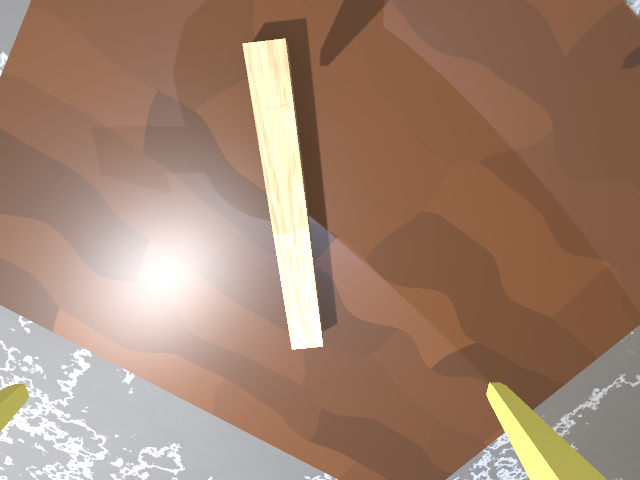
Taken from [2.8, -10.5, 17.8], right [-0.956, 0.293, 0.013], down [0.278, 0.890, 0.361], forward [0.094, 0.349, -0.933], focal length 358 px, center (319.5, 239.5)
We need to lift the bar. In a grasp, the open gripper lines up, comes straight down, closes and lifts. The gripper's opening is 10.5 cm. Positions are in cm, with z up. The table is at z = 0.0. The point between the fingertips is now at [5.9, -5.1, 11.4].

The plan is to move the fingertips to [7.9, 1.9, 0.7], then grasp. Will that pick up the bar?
No.

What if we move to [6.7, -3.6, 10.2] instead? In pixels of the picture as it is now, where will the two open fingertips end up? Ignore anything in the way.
[62, 403] and [442, 401]

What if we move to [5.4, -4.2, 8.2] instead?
[132, 330] and [459, 329]

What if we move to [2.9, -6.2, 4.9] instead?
[206, 218] and [482, 219]

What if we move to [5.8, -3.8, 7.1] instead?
[140, 322] and [438, 322]

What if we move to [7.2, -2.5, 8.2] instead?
[107, 386] and [417, 385]
